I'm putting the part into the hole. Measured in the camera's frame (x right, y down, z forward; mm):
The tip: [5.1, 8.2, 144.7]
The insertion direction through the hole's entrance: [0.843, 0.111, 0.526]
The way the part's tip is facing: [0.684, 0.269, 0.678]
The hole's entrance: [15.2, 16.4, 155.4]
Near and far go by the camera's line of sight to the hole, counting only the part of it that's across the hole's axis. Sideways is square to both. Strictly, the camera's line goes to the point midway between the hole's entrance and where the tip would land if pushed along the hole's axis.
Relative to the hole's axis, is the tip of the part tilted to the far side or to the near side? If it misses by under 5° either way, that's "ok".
far side
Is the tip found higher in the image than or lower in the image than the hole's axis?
higher
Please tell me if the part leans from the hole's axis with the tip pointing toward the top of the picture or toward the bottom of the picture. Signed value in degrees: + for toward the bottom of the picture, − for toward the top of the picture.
9
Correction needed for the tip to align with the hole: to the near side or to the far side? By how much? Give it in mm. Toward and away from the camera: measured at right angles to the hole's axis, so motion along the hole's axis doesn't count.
far side, 4 mm
